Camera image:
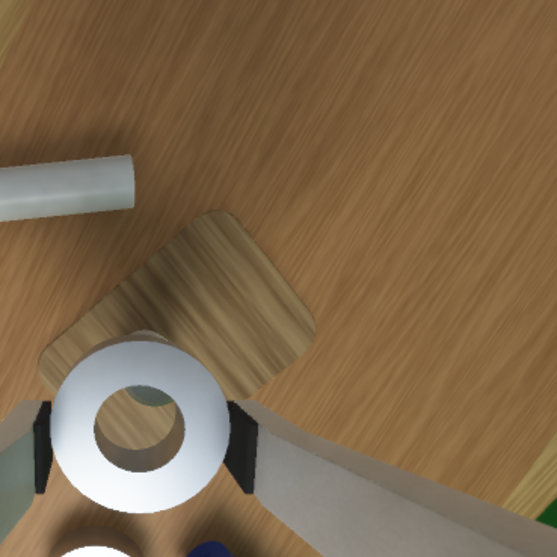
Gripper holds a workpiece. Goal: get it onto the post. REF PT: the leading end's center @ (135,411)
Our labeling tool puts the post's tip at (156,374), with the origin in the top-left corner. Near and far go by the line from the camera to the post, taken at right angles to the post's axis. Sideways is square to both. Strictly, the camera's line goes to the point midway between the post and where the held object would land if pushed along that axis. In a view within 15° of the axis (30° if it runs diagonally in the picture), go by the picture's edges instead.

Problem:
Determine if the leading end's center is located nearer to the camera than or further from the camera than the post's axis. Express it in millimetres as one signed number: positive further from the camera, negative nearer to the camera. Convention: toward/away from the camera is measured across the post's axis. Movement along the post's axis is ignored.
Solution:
4.1
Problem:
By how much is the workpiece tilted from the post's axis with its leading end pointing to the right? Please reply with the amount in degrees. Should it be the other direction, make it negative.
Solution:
2
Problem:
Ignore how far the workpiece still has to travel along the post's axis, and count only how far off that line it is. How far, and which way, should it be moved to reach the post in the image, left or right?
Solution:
10.8 mm right
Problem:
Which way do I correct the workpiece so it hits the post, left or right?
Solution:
right
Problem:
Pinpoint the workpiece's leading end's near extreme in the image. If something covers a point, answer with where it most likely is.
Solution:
(101,341)
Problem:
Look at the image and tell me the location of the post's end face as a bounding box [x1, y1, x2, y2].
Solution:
[127, 346, 184, 402]
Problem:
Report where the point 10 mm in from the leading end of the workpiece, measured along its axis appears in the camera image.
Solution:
(138,423)
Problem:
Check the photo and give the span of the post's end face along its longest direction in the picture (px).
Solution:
57
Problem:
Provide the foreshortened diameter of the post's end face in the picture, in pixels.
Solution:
55
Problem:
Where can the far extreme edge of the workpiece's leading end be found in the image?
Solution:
(168,478)
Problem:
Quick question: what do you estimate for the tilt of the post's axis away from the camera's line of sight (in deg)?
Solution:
15
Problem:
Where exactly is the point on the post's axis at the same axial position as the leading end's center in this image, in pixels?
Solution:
(162,384)
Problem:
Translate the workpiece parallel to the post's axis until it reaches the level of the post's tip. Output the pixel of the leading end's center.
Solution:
(131,399)
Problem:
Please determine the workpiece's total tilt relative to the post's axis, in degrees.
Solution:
2
